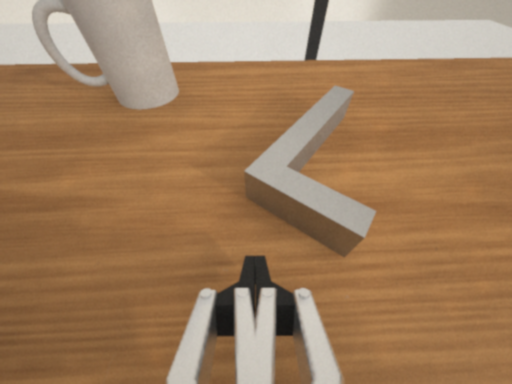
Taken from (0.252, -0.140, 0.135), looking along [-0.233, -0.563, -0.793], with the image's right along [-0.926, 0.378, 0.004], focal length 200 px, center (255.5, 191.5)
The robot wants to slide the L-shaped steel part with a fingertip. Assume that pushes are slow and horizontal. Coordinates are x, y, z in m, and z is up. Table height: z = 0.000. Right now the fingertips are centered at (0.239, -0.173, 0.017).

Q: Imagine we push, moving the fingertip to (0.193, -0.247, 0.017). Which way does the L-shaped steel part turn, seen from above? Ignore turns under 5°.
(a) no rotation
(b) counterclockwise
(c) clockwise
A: c

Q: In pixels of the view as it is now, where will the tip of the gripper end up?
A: (272, 162)

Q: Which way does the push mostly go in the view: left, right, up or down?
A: up

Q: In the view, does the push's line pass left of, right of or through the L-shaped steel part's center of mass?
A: Left of it

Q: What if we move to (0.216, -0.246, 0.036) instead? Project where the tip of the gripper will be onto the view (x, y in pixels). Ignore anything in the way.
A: (246, 152)

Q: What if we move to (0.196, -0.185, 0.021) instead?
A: (309, 221)
